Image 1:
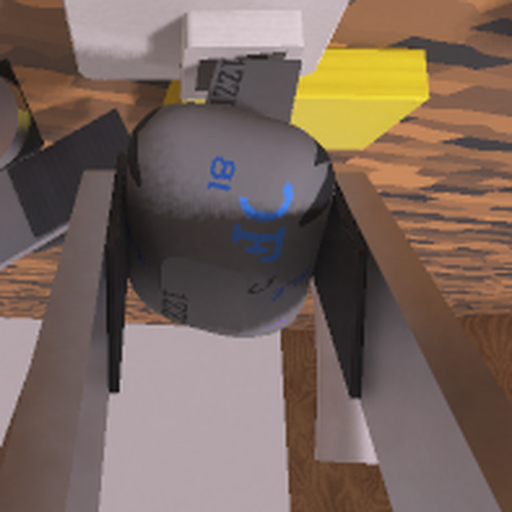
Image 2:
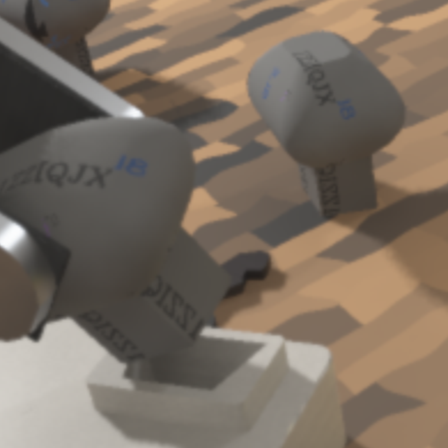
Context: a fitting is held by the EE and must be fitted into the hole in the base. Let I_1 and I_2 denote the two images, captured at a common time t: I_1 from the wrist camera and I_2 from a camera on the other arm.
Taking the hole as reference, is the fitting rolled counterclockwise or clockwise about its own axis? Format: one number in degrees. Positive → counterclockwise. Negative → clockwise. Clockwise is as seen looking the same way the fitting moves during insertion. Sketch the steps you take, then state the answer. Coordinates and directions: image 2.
Across its leading end, its midline runs from x=159, y=355 to x=182, y=298
Matched to the hole, that would run from x=158, y=355 to x=182, y=298
So it's rolled about 2° counterclockwise
So: 2
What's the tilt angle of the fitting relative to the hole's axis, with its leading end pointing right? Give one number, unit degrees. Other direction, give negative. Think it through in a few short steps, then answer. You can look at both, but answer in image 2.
Leading end at x=170, y=326
30 mm back along its center line: x=14, y=177
If it were straight, that would be at x=118, y=125
The difference has a component of 115.2 px left
At about 8.24 px/mm, that's 115.2 / 8.24 = 14.0 mm
Its back end leans asin(14.0 / 30) = 28° that way, so its leading end points right
So: 28
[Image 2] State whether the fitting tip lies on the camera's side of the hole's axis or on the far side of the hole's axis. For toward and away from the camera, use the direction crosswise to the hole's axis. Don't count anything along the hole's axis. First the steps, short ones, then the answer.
Image 2: leading end at x=170, y=326, hole at x=184, y=359
Image 1: leading end at x=254, y=97, hole at x=237, y=75
Let g be the gap along the axis, d the offset away from image 2's camera, and s the offset to the right in image 2
s ≈ -0.7 mm
In image 2 it looks 4.8 mm out along the axis: 0.82 g + 0.57 d = 4.8
In image 1 it looks 2.1 mm across the axis (right is positive): 0.87 d + 0.5 s = 2.1
Solving: g = 3.9 mm, d = 2.8 mm
So: far side
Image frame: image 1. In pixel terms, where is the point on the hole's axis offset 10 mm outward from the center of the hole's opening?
x=240, y=145
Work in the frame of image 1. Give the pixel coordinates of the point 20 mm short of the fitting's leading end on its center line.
x=223, y=218
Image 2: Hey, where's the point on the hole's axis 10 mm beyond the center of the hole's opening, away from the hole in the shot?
x=169, y=298
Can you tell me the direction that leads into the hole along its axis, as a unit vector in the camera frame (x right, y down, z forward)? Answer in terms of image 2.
[0.15, 0.79, 0.59]
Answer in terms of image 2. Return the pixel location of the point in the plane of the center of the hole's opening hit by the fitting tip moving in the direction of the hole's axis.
x=176, y=349
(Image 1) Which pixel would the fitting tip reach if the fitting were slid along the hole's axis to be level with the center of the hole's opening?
x=252, y=70
